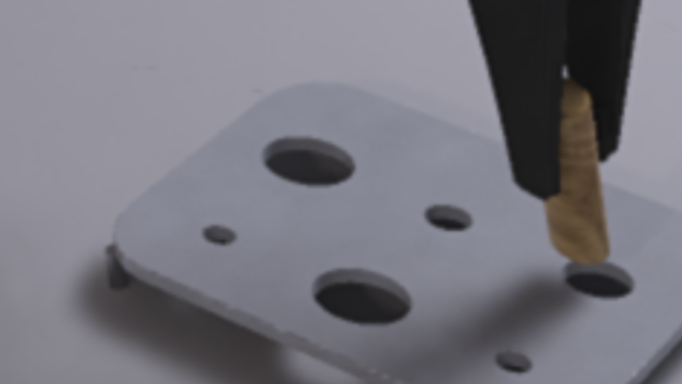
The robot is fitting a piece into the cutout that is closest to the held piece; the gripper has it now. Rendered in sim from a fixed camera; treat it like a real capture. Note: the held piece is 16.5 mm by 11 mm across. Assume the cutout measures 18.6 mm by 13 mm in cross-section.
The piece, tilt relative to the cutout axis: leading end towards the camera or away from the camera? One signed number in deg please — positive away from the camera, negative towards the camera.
13
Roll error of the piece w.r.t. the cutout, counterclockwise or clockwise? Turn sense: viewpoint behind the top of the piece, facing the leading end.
Clockwise
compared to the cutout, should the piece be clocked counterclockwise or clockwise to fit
counterclockwise
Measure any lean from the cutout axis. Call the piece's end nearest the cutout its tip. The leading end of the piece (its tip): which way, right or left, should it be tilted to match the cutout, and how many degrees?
Left, 5°
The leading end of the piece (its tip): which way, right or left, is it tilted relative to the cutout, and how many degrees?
Right, 5°
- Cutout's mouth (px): (598, 278)
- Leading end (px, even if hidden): (580, 244)
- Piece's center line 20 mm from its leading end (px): (571, 188)
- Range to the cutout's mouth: 66.2 cm
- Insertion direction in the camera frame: [0.05, 0.87, 0.49]
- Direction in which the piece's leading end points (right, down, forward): [0.13, 0.73, 0.66]
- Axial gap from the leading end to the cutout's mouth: 9.2 mm
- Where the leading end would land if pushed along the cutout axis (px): (580, 275)
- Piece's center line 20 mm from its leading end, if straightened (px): (578, 175)
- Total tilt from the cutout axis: 13 degrees
